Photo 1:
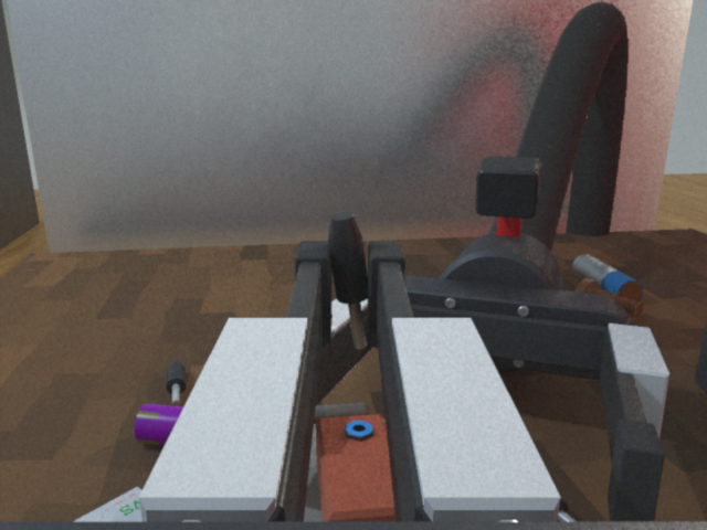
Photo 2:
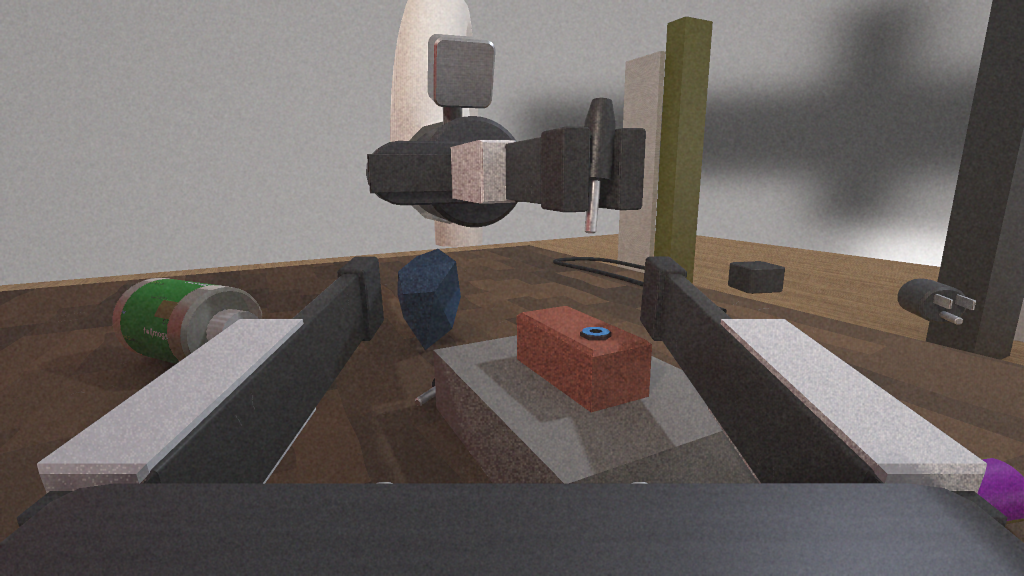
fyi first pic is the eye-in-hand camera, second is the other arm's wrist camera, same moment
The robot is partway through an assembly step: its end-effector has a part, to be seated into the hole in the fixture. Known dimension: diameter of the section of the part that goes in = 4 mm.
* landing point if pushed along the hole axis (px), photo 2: (587, 326)
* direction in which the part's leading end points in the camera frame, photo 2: [-0.08, 0.99, 0.09]

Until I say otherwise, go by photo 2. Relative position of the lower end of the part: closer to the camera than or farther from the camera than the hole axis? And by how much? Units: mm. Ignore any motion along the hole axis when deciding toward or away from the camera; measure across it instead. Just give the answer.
farther, 4.7 mm
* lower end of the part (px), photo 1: (360, 346)

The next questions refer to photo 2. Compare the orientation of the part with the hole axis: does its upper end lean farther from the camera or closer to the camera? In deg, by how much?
farther, 9°
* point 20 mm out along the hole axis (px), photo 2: (597, 274)
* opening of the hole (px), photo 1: (359, 428)
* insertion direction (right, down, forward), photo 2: [0.01, 0.97, 0.23]
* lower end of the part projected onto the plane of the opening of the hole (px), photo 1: (359, 437)
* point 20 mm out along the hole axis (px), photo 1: (359, 375)
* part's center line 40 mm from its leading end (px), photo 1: (343, 228)
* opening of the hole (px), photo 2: (595, 331)
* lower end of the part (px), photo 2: (590, 233)

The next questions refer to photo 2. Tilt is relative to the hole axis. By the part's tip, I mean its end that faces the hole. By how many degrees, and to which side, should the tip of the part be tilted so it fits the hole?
4° to the right

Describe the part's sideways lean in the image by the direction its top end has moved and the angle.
Right, 4°

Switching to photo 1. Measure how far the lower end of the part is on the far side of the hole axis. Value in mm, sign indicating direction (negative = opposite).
-5.5

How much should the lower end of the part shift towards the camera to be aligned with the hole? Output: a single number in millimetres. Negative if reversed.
-5.5

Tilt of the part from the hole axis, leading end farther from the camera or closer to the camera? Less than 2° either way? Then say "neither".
farther

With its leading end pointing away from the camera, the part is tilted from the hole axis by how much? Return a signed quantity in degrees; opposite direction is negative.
6
